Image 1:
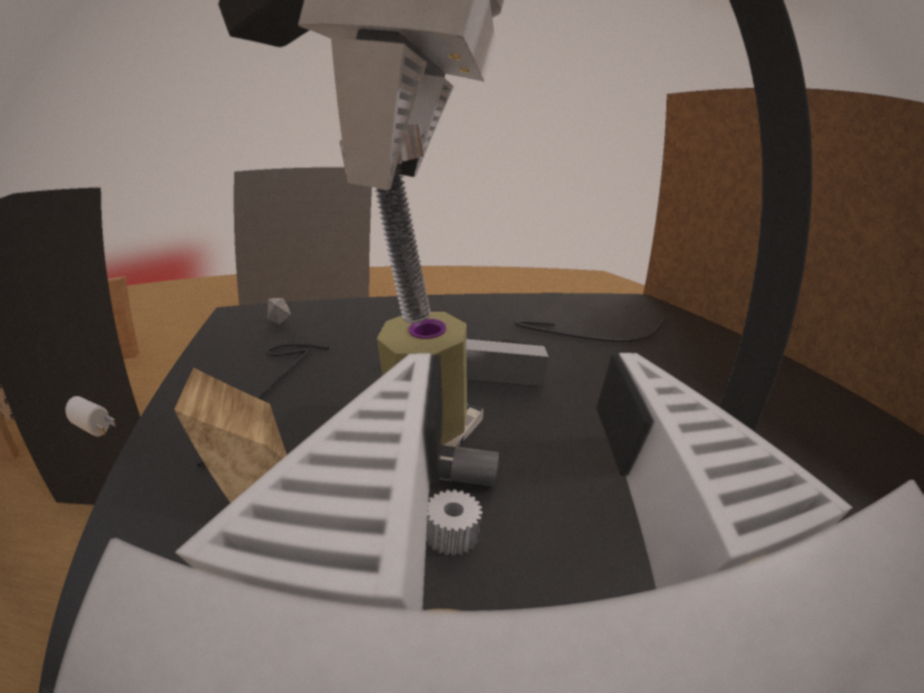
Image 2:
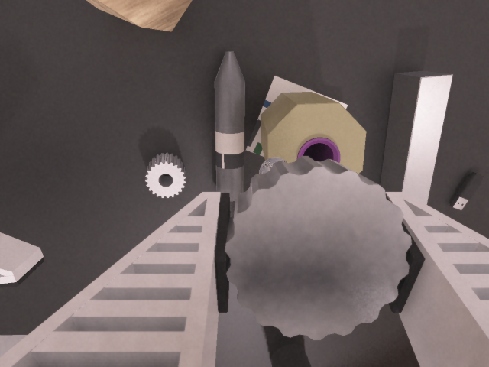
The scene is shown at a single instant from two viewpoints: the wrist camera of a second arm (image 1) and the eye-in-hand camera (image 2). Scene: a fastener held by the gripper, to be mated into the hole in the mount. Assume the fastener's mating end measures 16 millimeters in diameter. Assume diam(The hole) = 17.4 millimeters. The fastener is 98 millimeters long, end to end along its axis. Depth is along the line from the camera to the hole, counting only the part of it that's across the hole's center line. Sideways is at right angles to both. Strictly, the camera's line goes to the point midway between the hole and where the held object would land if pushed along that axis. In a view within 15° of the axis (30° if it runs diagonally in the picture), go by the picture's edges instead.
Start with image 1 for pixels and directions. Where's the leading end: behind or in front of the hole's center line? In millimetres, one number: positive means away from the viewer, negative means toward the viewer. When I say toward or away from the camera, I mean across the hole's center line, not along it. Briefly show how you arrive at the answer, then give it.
Image 1: leading end at (416, 316), hole at (427, 327)
Image 2: leading end at (274, 172), hole at (318, 159)
Let g be the gap along the axis, d the offset away from image 1's camera, and s the offset to the right in image 1
s ≈ -5.7 mm
In image 1 it looks 6.2 mm out along the axis: 0.88 g + 0.48 d + 0.01 s = 6.2
In image 2 it looks -20.7 mm across the axis (right is positive): 0.89 d - 0.45 s = -20.7
Solving: g = 21.4 mm, d = -26.1 mm
So: -26.1

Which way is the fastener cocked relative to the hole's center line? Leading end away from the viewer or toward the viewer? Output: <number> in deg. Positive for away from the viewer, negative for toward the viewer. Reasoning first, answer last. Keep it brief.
If it were straight, the fastener would be seen about 63° from end-on
It's seen about 65° from end-on
Its rear end leans 65 - 63 = 2° away from the viewer, so its leading end points toward the viewer
So: -2

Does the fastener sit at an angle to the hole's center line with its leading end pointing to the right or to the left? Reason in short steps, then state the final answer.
Leading end at (416, 316)
50 mm back along its center line: (398, 227)
If it were straight, that would be at (410, 226)
The difference has a component of 12.8 px to the left
At about 2.03 px/mm, that's 12.8 / 2.03 = 6.3 mm
Its rear end leans asin(6.3 / 50) = 7° that way, so its leading end points to the right
So: right

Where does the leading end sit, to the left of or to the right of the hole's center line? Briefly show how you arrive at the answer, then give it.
Leading end at (416, 316), hole at (427, 327)
Gap along the axis ≈ 21.3 mm
Pushed straight in, it lands at (419, 349)
Its miss has a component of 9.4 px to the left
Scale that way ≈ 1.66 px/mm
Offset = 9.4 / 1.66 = 5.7 mm
So: left
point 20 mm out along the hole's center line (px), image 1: (425, 298)
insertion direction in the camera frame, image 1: [0.01, 0.85, 0.53]
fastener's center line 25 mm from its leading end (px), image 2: (280, 182)
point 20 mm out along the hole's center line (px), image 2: (327, 169)
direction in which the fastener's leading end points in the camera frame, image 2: [0.00, -0.22, 0.98]
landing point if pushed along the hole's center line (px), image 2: (271, 160)
